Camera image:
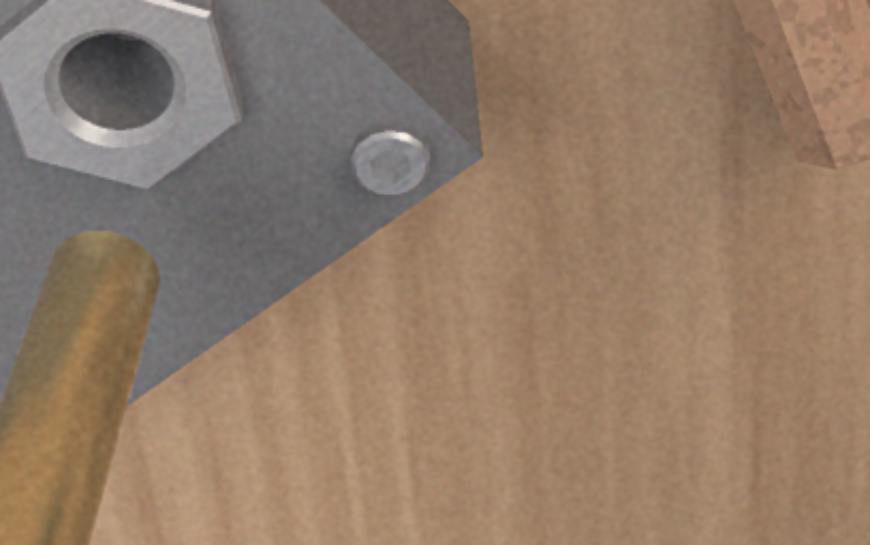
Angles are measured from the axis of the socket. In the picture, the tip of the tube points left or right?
right
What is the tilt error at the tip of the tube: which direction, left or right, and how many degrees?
Right, 5°
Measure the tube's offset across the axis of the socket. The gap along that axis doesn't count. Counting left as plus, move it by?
1.8 mm
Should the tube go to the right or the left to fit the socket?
It should go to the left.
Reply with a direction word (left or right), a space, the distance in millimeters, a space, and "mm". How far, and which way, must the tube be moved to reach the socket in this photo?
left 1.8 mm
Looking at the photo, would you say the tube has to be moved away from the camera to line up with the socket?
No
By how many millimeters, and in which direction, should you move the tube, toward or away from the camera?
7.3 mm toward the camera
